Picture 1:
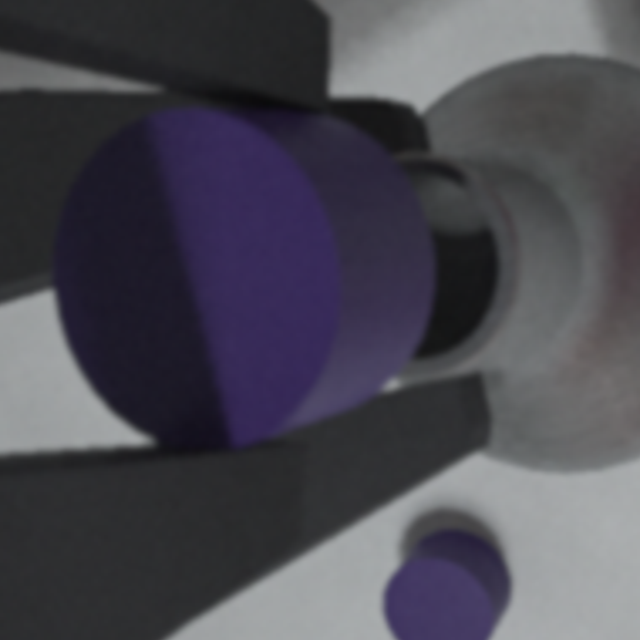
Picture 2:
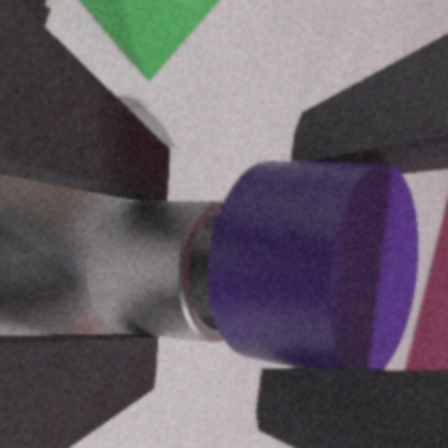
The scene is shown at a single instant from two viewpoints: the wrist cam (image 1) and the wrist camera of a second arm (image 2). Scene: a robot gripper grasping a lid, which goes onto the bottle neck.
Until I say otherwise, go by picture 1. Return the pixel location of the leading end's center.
x=299, y=265
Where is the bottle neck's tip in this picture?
x=413, y=266
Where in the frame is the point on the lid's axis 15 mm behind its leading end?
x=195, y=280
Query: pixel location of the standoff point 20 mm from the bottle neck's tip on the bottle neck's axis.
x=296, y=269
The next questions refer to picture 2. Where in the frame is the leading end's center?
x=263, y=260
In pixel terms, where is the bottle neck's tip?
x=222, y=271
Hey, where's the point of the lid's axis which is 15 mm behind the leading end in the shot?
x=372, y=272
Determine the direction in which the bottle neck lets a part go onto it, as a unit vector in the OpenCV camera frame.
[-0.83, -0.03, 0.55]
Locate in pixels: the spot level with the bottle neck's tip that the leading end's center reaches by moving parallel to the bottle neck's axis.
x=200, y=257
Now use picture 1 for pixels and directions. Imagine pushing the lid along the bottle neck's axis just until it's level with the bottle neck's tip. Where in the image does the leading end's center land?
x=355, y=264
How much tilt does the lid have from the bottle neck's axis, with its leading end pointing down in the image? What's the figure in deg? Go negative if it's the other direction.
-4
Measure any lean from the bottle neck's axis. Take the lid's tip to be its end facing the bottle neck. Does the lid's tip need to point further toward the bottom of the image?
Yes
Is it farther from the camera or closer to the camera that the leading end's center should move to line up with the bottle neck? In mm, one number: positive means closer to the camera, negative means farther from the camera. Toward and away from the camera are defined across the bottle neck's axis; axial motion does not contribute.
5.8
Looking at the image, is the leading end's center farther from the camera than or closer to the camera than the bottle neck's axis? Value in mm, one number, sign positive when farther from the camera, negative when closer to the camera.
5.8
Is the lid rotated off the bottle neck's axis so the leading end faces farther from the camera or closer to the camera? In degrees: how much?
0 deg
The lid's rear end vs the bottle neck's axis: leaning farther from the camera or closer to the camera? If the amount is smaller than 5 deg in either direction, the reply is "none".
none
